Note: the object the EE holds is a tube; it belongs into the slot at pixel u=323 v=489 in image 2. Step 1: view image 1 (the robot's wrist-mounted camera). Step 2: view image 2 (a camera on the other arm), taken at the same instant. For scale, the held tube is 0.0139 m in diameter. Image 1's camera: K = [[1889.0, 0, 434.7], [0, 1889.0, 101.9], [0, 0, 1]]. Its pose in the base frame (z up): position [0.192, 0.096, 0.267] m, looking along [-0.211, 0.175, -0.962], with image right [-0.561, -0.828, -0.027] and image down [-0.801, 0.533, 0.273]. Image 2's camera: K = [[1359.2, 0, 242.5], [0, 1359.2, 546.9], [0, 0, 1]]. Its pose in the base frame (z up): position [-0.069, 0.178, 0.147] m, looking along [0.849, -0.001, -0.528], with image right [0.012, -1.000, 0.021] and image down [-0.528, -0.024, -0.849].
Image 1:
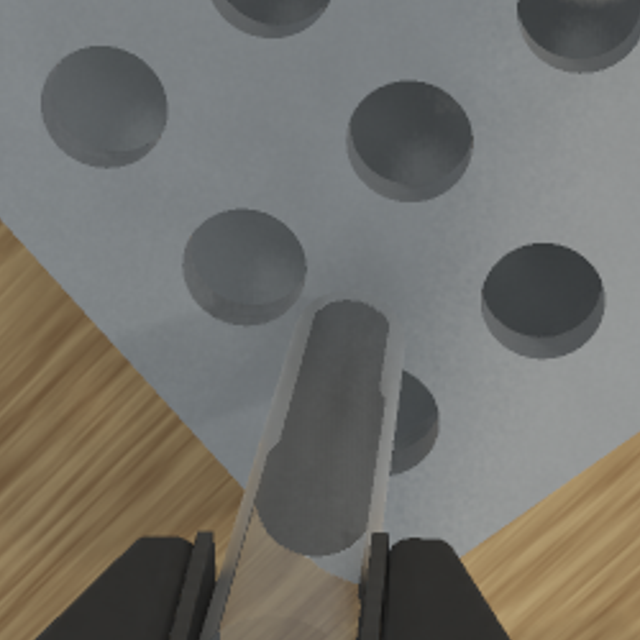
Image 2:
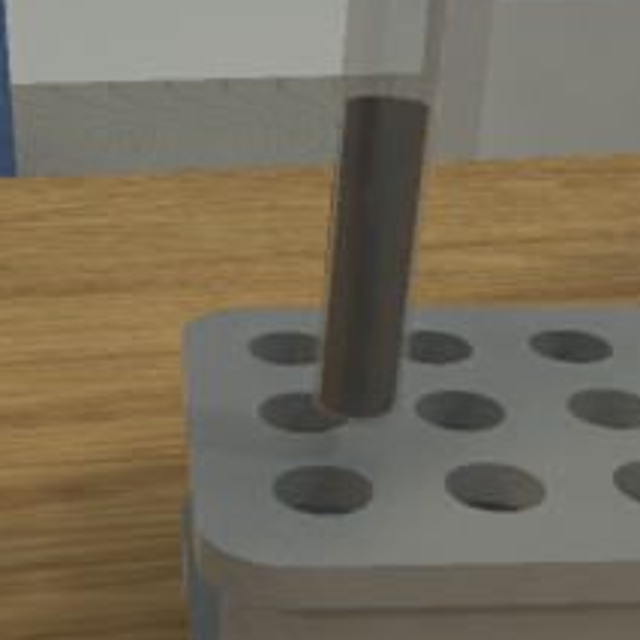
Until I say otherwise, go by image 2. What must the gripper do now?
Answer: Tilt the tube's back end 3 degrees toward the viewer, pivoting on its leading end. Shift the tube 4.3 mm to the left and 13.8 mm toward the viewer. Then guide it straight in.
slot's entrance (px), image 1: (378, 421)
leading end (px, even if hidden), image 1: (349, 341)
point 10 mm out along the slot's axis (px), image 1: (374, 456)
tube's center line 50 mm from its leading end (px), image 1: (312, 514)
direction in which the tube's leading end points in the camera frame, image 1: [0.03, -0.21, 0.98]
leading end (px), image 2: (356, 409)
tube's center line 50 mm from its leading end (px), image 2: (390, 81)
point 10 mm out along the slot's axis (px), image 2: (326, 431)
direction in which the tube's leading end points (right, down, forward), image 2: [-0.06, 0.87, 0.48]
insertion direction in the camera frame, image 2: [-0.02, 0.85, 0.53]
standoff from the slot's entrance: 7.1 mm
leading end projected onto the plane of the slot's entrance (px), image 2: (353, 449)
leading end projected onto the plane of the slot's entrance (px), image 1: (353, 318)

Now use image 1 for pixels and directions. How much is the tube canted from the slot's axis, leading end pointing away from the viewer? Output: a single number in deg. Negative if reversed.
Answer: 4

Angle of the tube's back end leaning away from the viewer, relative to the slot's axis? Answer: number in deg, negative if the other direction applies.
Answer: -4
